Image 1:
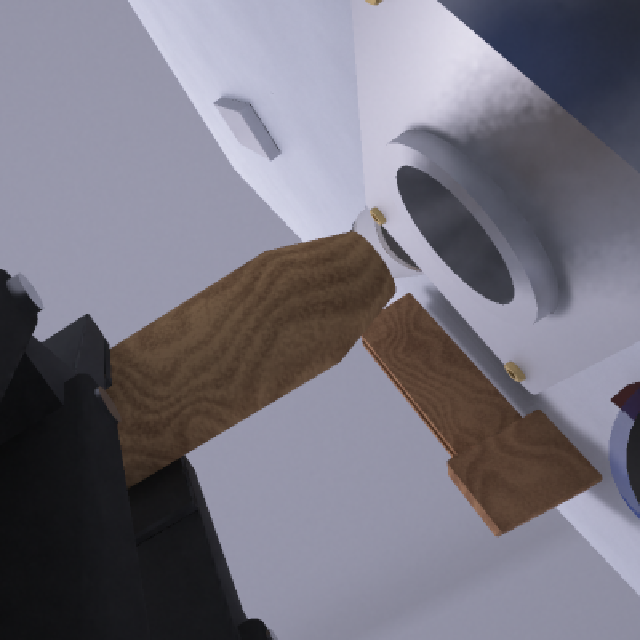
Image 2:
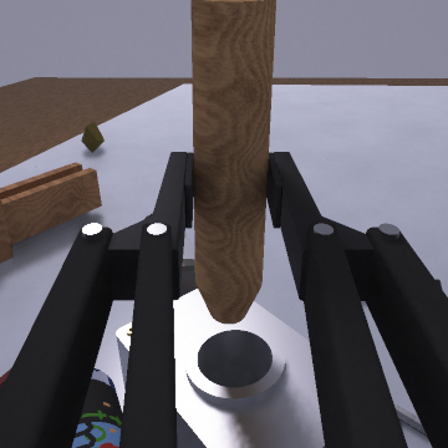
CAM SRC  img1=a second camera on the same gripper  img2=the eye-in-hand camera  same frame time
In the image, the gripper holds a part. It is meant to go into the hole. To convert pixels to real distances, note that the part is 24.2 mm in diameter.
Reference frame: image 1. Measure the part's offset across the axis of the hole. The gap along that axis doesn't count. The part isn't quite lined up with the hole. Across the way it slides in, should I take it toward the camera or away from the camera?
toward
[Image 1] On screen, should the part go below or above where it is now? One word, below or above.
below
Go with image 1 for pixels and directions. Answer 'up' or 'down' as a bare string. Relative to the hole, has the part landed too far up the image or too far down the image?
up
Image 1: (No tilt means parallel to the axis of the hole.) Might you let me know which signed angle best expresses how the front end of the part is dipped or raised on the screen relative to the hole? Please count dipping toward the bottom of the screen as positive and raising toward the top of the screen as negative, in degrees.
+2.0°
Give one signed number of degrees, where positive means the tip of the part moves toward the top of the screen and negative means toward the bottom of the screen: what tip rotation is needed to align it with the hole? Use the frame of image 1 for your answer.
2.0
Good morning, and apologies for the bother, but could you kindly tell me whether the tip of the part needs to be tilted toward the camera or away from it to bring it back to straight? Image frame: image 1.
Toward
